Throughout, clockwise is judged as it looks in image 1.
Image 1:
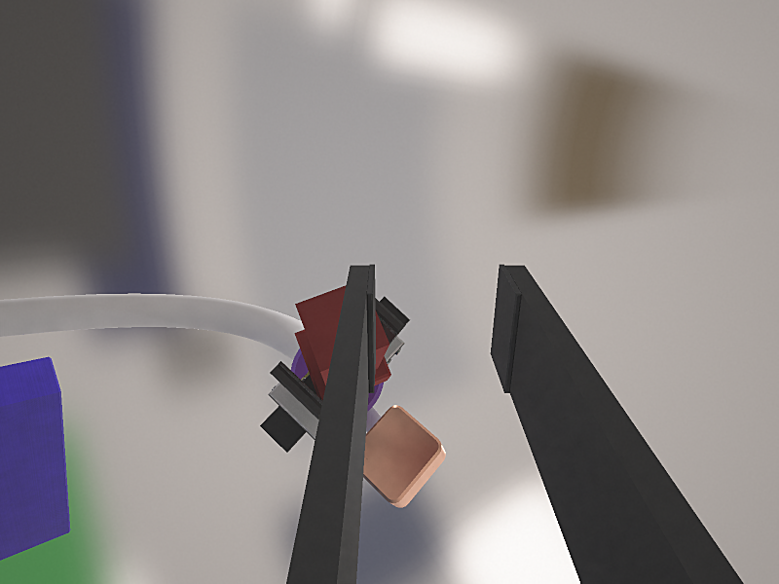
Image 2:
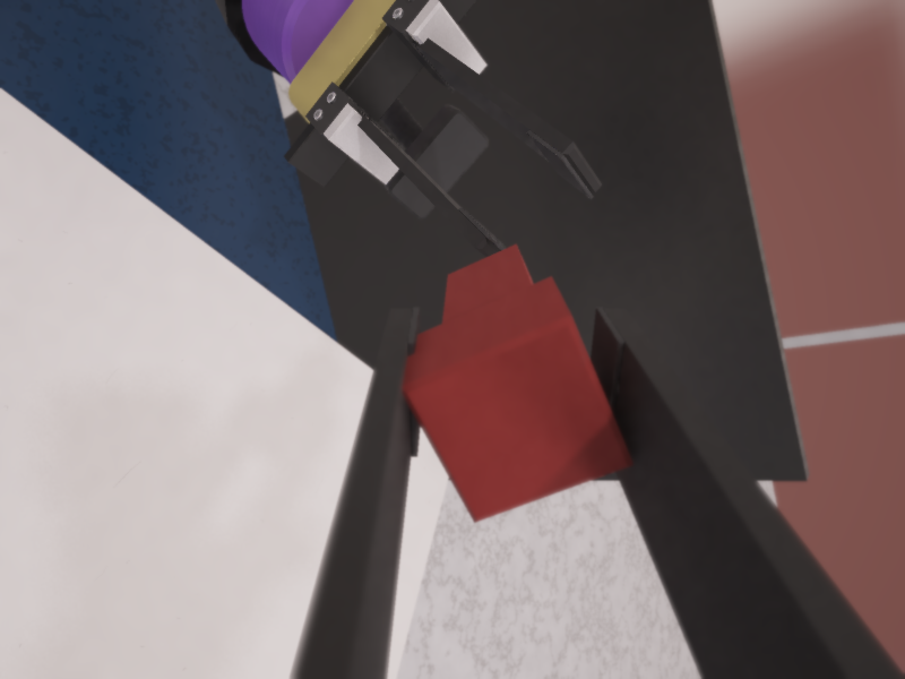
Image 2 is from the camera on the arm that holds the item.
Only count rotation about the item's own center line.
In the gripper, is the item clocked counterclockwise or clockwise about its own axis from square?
Clockwise

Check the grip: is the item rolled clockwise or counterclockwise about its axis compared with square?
Clockwise
